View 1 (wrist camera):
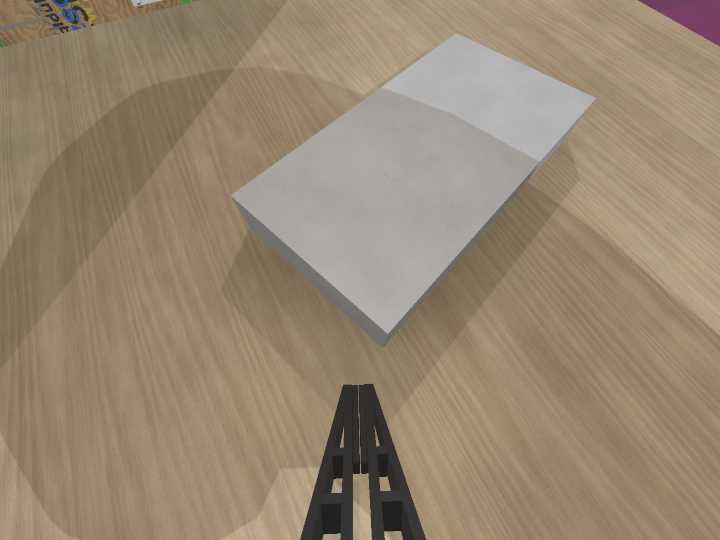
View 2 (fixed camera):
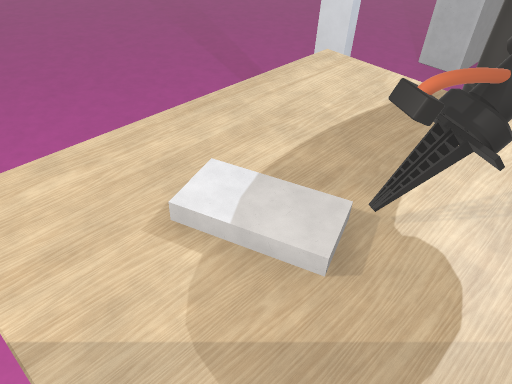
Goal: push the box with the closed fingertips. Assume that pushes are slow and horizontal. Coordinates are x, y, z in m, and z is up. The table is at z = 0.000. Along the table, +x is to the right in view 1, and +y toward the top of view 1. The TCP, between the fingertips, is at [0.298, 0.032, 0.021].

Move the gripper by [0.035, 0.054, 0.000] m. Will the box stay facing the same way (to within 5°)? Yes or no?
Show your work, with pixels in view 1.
The push goes from [358, 389] to [439, 254].
In view 1, it goes mostly up.
The center of mass is at [426, 161]. Projected to the push's height, it's at [429, 149].
The push's line passes right of the center of mass.
Pushing up, right of the center of mass, turns it counterclockwise.
Answer: No
